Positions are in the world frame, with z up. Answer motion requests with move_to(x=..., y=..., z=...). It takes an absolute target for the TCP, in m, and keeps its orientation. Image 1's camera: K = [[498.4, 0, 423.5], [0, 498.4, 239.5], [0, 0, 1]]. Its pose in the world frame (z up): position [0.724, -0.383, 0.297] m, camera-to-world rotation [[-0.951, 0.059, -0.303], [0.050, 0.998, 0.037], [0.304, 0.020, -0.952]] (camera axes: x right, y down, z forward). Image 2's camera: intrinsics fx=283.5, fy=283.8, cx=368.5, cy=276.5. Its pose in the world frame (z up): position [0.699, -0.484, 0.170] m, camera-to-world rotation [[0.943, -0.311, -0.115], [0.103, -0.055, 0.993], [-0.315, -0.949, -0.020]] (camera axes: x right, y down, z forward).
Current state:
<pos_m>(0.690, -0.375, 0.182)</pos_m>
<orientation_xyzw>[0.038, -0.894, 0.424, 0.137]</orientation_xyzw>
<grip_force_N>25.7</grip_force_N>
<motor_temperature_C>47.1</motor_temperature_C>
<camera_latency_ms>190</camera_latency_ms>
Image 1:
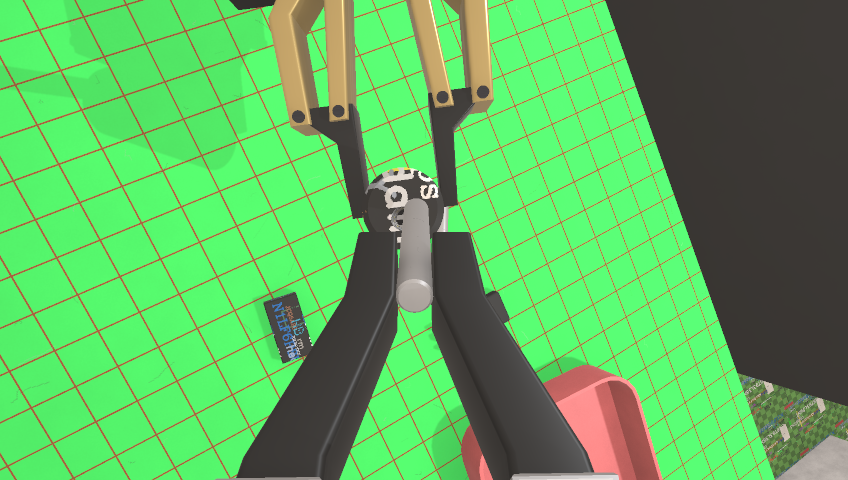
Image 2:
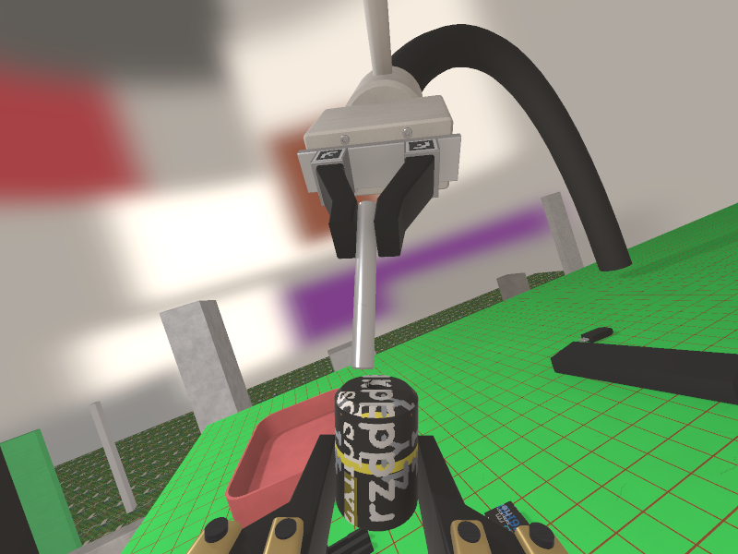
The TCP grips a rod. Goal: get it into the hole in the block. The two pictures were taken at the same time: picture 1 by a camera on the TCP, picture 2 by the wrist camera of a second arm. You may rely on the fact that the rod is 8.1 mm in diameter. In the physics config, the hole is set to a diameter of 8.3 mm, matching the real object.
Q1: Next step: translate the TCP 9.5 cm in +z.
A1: move_to(x=0.690, y=-0.375, z=0.277)

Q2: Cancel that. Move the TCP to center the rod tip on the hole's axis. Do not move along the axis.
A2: move_to(x=0.695, y=-0.372, z=0.181)

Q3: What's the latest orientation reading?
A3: [0.038, -0.894, 0.424, 0.137]
